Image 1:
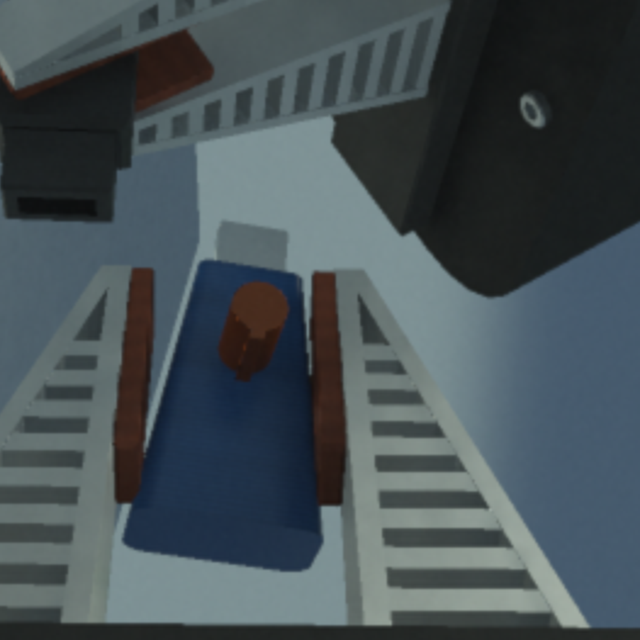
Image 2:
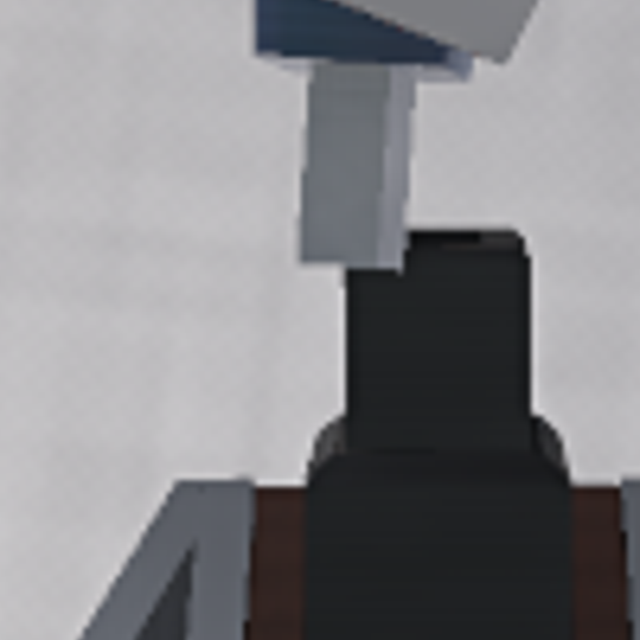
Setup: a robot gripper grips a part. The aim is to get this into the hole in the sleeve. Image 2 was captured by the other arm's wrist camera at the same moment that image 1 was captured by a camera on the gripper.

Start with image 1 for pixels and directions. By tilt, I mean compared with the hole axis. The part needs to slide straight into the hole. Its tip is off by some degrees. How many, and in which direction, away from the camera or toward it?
4.1 degrees, away from the camera.

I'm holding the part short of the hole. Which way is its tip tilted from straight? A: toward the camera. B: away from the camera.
B

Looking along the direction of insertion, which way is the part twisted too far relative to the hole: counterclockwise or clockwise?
clockwise

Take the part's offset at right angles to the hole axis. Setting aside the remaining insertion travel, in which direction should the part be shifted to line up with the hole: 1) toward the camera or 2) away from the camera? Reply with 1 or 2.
1

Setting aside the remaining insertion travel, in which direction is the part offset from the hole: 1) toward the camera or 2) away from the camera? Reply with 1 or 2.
2

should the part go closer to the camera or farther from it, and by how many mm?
closer to the camera, 2.4 mm

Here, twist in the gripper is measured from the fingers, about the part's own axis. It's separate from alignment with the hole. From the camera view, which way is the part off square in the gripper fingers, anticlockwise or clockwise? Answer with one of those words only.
clockwise

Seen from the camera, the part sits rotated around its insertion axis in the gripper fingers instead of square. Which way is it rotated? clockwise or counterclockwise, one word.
clockwise

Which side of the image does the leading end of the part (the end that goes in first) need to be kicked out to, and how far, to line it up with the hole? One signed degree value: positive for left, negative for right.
4.6°

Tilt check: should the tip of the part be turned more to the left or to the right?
left

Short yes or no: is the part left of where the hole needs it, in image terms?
No
